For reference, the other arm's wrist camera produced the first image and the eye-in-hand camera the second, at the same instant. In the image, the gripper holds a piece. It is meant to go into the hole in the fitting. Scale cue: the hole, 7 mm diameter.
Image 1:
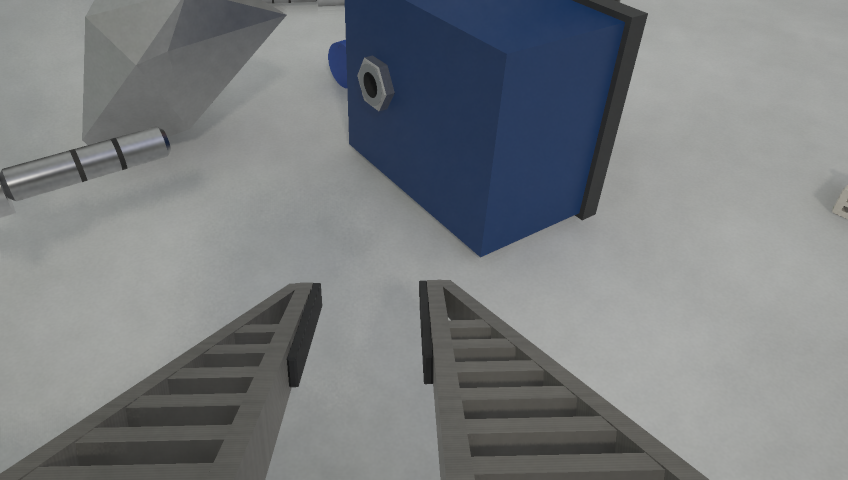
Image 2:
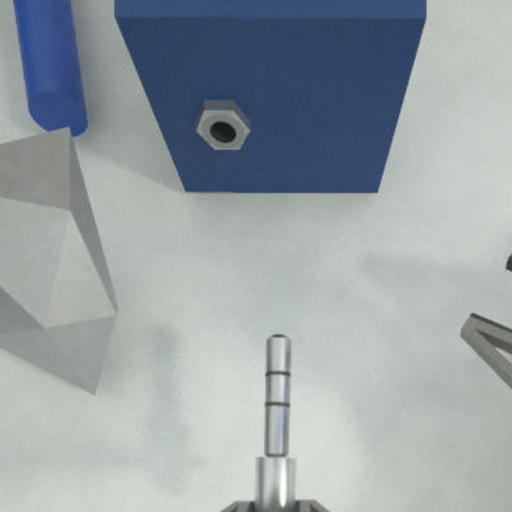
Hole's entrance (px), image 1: (370, 85)
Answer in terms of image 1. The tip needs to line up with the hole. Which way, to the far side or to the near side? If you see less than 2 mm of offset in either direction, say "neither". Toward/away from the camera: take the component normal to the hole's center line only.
Far side
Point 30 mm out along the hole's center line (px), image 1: (266, 112)
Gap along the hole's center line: 57.9 mm
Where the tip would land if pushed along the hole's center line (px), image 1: (403, 77)
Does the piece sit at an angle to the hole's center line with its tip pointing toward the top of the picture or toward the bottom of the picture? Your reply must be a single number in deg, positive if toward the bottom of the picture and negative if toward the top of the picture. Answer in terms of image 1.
-1
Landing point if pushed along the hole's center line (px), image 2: (278, 105)
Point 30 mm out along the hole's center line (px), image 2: (223, 243)
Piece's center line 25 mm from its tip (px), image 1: (33, 178)
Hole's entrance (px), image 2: (223, 132)
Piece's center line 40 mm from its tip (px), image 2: (275, 497)
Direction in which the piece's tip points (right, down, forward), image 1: [0.84, -0.35, 0.42]
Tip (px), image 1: (166, 140)
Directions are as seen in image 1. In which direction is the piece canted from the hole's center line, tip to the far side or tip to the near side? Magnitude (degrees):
Near side, 2 deg
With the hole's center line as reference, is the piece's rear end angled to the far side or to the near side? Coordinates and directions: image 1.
Far side
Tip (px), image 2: (279, 337)
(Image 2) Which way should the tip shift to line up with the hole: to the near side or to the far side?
Far side
